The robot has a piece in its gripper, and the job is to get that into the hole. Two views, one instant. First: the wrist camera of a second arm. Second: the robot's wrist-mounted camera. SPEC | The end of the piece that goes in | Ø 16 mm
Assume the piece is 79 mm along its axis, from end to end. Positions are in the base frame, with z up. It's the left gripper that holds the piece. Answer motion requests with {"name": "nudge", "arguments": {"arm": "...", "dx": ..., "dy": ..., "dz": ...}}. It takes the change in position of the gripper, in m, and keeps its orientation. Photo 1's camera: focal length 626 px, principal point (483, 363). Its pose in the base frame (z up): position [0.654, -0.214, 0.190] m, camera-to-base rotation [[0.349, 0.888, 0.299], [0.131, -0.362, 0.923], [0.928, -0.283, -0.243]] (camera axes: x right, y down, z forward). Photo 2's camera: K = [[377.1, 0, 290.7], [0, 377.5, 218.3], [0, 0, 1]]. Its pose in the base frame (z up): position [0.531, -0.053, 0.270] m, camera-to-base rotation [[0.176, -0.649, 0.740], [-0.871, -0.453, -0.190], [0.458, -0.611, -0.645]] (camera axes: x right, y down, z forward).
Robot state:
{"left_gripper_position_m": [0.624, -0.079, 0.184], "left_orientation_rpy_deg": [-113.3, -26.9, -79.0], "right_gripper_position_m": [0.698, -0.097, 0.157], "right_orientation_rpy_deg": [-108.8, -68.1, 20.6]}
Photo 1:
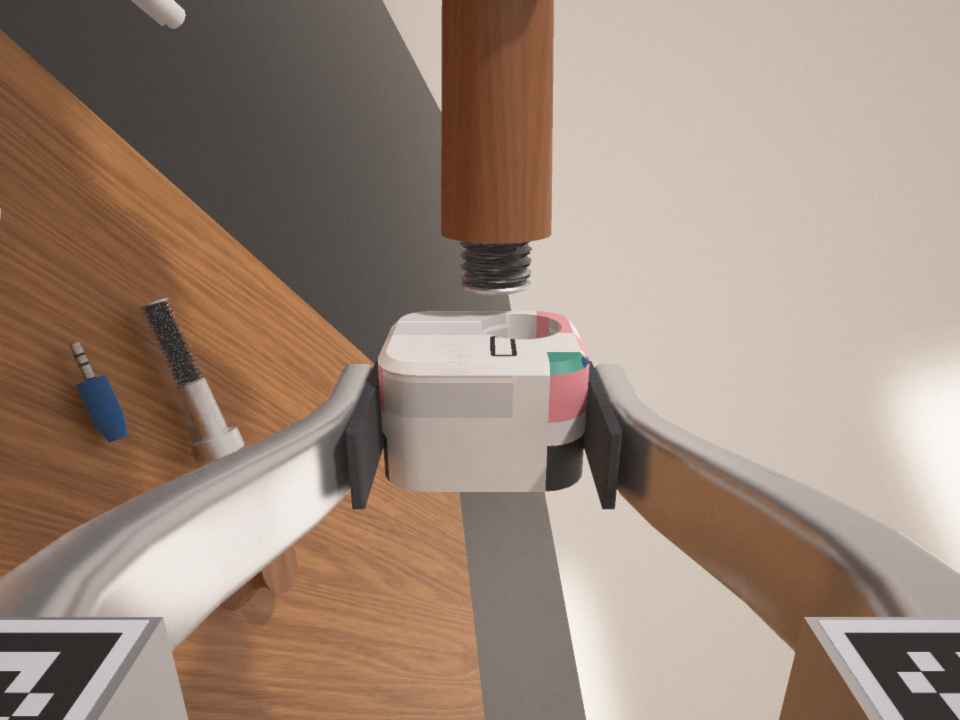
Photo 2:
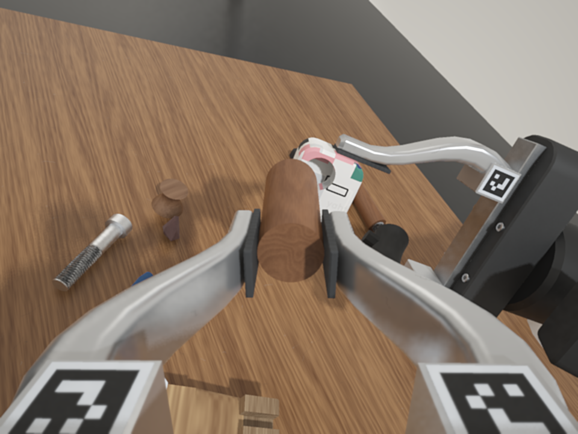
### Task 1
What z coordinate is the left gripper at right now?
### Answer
0.184
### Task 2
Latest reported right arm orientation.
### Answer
[-108.8, -68.1, 20.6]
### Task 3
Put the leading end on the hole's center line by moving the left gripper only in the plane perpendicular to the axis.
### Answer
{"name": "nudge", "arguments": {"arm": "left", "dx": 0.002, "dy": -0.012, "dz": 0.006}}
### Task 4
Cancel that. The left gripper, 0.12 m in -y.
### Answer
{"name": "nudge", "arguments": {"arm": "left", "dx": 0.000, "dy": -0.120, "dz": 0.000}}
